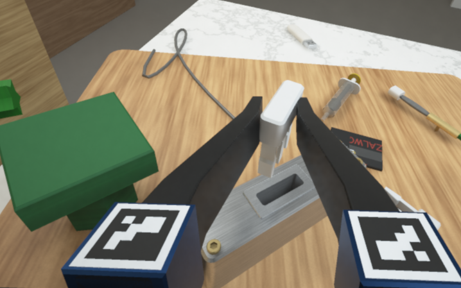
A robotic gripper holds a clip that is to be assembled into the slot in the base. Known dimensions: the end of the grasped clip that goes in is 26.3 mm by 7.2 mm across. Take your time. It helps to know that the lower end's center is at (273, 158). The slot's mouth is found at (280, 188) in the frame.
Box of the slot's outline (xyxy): [254, 172, 304, 206]
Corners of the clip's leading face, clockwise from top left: (275, 140), (287, 145), (271, 178), (257, 172)
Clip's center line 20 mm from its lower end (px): (278, 130)
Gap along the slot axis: 18 mm
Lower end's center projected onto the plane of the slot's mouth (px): (269, 179)
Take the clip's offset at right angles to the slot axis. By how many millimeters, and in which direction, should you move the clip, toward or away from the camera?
4 mm toward the camera
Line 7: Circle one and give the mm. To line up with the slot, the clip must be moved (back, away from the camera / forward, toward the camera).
Forward, toward the camera, 4 mm
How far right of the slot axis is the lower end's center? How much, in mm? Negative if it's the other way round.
-7
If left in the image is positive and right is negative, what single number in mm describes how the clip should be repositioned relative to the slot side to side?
-7 mm
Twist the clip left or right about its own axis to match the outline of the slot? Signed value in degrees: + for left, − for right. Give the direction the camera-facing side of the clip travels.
33
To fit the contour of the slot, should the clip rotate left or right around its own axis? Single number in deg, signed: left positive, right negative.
33
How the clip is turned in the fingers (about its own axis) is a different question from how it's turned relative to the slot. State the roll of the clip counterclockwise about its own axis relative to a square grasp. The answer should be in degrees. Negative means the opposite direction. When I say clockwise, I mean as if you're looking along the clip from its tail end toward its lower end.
-19
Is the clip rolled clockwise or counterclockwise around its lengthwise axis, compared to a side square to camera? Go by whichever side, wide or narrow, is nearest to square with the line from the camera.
Clockwise
